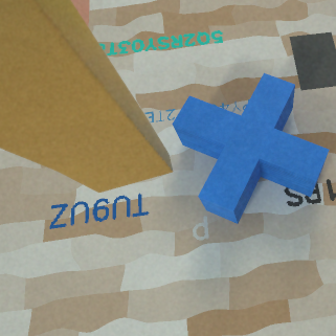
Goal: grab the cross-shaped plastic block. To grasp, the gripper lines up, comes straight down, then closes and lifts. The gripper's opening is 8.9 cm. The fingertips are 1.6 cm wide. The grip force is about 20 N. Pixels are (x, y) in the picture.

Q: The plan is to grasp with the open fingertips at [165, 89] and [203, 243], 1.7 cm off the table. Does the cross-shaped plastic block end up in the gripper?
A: No
